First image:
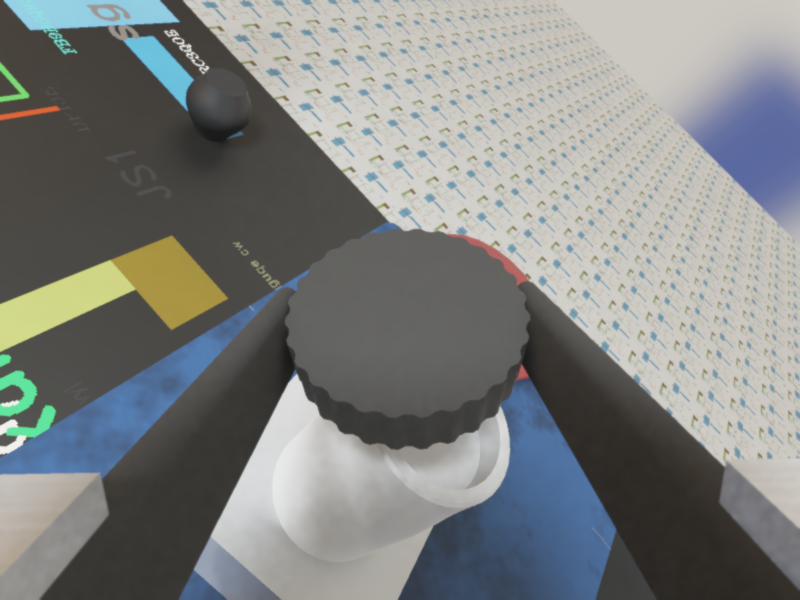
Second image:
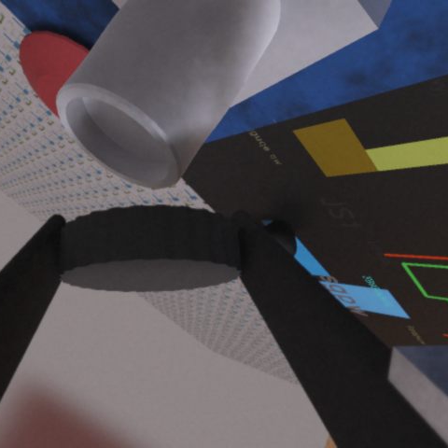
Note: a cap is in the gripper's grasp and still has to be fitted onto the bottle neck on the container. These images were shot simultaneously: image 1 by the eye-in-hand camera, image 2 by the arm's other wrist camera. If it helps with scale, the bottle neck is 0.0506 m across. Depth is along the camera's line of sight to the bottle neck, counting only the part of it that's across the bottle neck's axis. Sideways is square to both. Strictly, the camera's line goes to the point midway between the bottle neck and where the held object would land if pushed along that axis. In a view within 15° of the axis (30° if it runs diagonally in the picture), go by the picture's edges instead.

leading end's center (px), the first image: x=407, y=345
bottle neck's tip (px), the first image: x=445, y=418
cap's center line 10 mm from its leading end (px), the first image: x=407, y=320
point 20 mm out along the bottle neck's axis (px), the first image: x=486, y=391
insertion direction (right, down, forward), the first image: [-0.50, 0.52, 0.69]
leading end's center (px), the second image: x=149, y=235
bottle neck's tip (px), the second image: x=116, y=143
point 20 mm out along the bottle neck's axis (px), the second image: x=84, y=188
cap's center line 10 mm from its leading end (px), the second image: x=149, y=264
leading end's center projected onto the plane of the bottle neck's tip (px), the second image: x=179, y=185
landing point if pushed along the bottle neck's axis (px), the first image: x=369, y=379
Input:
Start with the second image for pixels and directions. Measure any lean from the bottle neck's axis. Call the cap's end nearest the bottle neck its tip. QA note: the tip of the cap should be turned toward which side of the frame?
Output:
Right
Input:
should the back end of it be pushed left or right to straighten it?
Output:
left
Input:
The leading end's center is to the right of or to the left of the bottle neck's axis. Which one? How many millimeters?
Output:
26.3 mm right
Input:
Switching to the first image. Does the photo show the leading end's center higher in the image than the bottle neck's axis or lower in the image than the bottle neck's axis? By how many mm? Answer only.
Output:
22.1 mm higher
